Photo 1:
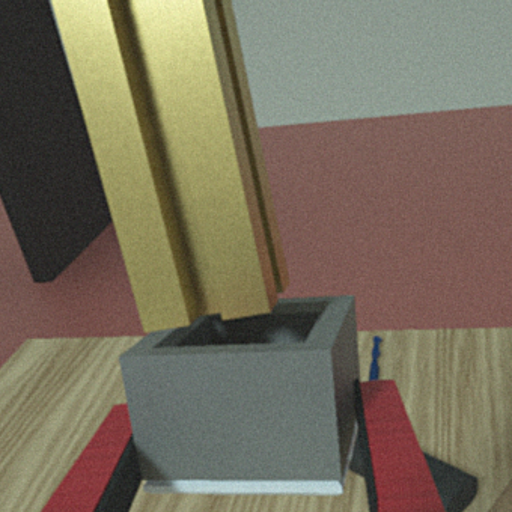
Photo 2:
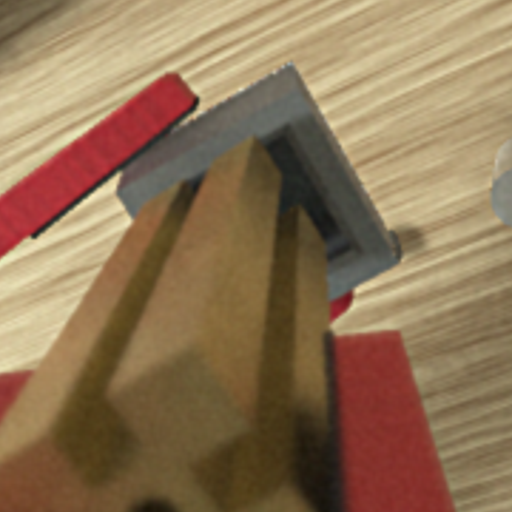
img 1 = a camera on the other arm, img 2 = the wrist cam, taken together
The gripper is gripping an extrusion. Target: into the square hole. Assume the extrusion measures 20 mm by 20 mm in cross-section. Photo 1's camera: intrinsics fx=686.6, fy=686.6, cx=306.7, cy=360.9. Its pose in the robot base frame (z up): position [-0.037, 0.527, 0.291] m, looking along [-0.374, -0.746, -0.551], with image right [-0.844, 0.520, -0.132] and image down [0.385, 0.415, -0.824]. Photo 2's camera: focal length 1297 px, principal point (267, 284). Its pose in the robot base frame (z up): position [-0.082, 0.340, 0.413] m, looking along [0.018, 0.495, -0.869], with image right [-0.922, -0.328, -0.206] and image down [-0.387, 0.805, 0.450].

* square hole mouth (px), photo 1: (248, 322)
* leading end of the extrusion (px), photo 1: (222, 306)
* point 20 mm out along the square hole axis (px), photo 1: (234, 201)
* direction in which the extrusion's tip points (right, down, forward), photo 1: [0.19, 0.94, 0.29]
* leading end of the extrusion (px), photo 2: (234, 223)
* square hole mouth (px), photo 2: (258, 228)
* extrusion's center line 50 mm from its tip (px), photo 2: (211, 312)
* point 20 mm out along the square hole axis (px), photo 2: (260, 271)
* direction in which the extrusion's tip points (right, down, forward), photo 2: [0.03, -0.25, 0.97]
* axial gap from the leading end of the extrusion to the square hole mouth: 3.6 mm
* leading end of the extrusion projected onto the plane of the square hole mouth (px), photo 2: (235, 217)
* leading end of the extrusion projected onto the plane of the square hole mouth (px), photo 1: (225, 327)
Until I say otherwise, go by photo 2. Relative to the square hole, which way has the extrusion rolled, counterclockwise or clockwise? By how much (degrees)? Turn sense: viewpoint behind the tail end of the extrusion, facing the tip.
counterclockwise, 2.6 degrees
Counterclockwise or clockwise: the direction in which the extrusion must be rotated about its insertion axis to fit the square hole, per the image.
clockwise
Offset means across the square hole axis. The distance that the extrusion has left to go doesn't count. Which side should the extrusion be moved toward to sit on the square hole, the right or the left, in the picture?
right
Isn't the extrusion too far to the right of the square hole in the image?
No
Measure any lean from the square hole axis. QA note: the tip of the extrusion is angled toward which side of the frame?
Right
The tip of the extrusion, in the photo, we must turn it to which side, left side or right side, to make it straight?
left
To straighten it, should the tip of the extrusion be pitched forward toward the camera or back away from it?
The tip should be pitched forward toward the camera.
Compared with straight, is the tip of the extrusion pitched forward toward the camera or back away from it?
The tip is pitched back away from the camera.
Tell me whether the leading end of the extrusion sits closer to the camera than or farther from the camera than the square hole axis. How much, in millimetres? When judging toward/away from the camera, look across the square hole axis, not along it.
closer, 2.0 mm
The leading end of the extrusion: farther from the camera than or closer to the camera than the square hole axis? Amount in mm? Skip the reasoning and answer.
closer, 2.0 mm
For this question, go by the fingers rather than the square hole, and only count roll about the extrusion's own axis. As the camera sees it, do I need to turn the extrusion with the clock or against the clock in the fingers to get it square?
with
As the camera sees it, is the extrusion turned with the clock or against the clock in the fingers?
against
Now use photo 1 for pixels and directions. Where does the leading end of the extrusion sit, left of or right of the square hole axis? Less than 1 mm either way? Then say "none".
left
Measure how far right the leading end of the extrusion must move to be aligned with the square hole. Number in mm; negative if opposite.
4.0
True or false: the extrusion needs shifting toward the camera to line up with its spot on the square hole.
False
